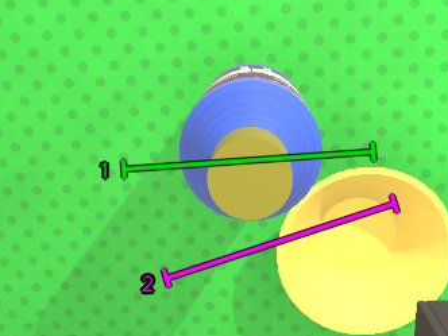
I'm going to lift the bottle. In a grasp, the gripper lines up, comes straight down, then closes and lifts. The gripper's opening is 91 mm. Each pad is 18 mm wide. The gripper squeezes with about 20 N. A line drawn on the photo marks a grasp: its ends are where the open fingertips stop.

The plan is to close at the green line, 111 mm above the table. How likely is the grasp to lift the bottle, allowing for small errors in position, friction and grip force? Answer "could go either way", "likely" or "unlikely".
likely
